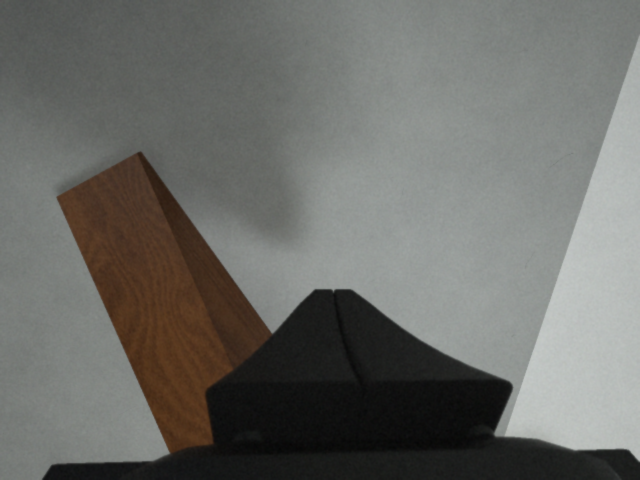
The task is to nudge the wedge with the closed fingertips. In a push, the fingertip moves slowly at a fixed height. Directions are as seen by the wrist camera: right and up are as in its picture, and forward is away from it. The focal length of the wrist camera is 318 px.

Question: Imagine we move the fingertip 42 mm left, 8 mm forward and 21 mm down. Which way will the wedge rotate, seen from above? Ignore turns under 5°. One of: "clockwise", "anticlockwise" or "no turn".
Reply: clockwise
